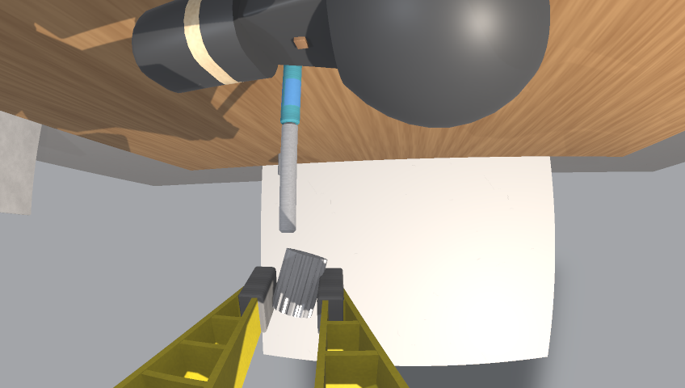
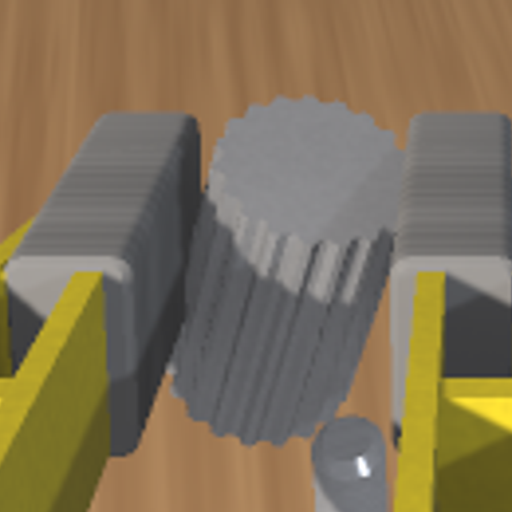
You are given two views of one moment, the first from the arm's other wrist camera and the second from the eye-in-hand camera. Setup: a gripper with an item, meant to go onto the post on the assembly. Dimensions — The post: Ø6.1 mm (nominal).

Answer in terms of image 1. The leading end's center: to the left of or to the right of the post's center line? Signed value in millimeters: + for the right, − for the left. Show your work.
Leading end at (307, 254), post at (287, 232)
Gap along the axis ≈ 7.5 mm
Pushed straight on, it lands at (307, 233)
Its miss has a component of 19.7 px to the right
Scale that way ≈ 2.81 px/mm
Offset = 19.7 / 2.81 = 7.0 mm
Answer: 7.0
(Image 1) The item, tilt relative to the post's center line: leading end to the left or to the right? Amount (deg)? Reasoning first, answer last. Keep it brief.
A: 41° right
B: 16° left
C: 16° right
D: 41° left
Leading end at (307, 254)
20 mm back along its center line: (292, 306)
If it were straight, that would be at (307, 308)
The difference has a component of 14.9 px to the left
At about 2.77 px/mm, that's 14.9 / 2.77 = 5.4 mm
Its tail end leans asin(5.4 / 20) = 16° that way, so its leading end points to the right
Answer: C
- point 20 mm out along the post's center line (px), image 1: (287, 288)
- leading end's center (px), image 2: (258, 363)
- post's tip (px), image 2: (347, 439)
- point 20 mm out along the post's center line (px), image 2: (336, 259)
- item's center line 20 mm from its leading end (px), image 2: (312, 182)
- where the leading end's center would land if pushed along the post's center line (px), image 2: (265, 427)
